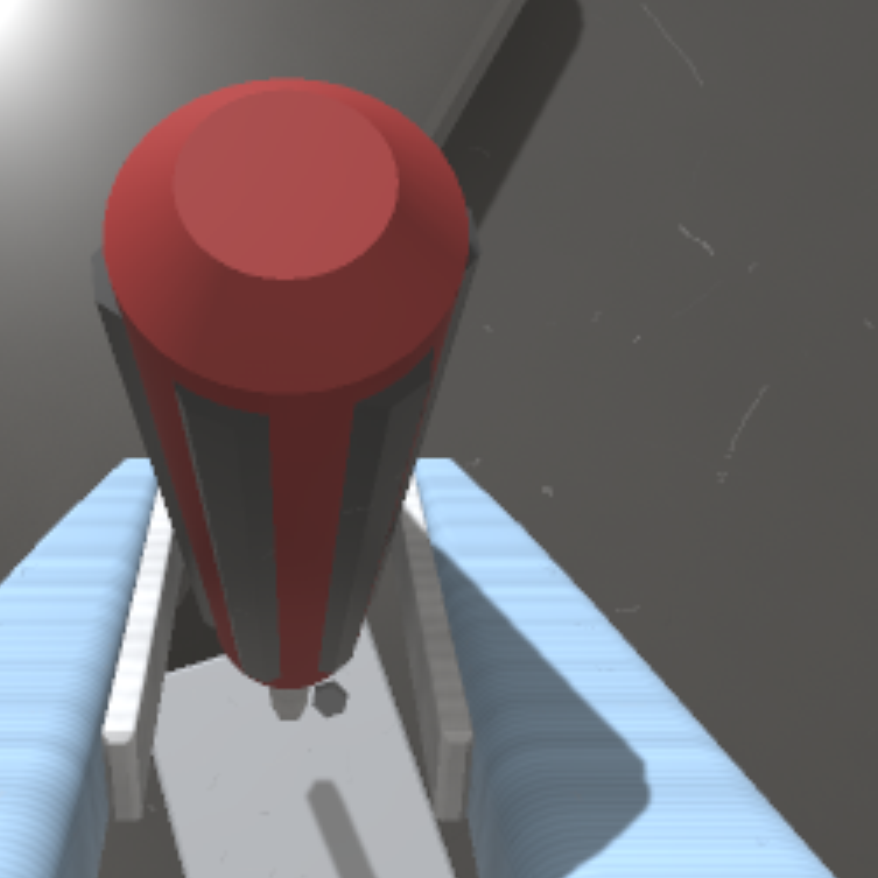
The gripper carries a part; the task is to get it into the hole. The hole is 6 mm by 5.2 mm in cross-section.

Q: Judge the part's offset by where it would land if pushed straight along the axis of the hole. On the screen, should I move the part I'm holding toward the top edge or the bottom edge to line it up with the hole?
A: top
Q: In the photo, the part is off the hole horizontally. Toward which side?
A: The left side
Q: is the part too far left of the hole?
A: yes
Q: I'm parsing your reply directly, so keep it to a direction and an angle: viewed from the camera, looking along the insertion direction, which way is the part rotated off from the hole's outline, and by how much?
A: clockwise 17°
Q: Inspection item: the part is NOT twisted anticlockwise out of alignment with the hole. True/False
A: True
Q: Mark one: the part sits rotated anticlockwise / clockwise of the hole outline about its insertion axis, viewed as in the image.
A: clockwise
